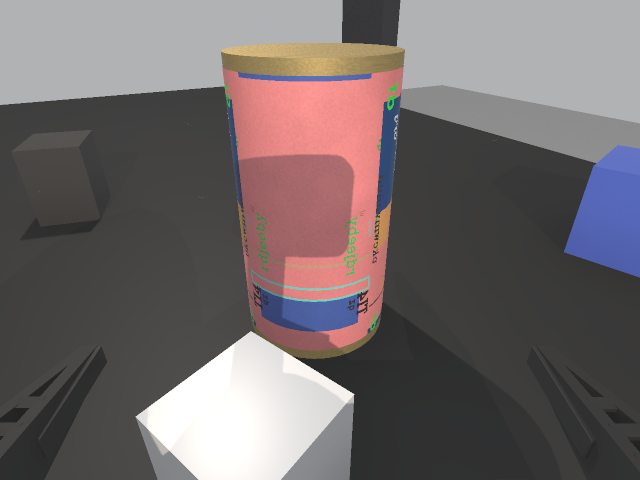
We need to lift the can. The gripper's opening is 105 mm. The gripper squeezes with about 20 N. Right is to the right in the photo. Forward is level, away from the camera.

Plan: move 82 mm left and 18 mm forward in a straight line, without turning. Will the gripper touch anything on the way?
No
